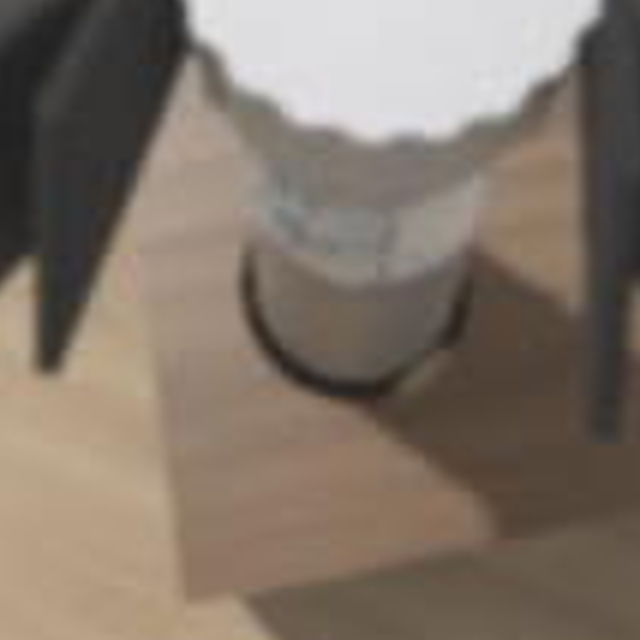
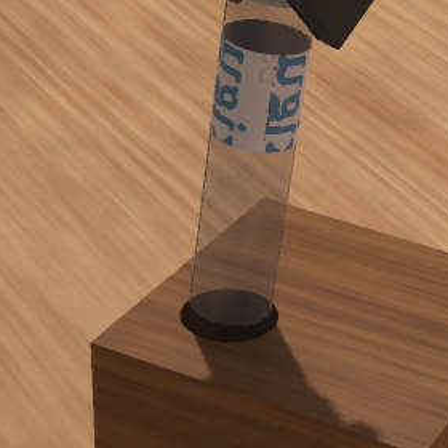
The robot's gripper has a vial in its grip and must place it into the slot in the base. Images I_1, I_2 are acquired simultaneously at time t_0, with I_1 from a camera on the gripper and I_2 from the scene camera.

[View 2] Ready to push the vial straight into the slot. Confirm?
Not yet. Tilt the vial's upper end 5.8 degrees left, pivoting on its leading end. Then slide it straight in.
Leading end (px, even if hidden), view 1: (356, 278)
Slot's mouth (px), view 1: (355, 280)
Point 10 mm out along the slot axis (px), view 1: (350, 266)
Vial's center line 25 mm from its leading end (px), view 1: (362, 209)
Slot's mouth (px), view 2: (229, 315)
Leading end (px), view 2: (229, 307)
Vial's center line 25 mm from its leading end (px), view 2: (244, 203)
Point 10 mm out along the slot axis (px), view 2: (230, 275)
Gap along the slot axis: 2 mm
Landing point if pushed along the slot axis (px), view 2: (229, 315)
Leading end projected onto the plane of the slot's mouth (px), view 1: (357, 281)
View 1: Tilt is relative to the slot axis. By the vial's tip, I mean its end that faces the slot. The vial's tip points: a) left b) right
a
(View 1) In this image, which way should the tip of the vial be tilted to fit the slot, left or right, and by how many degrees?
Right, 3.3 degrees
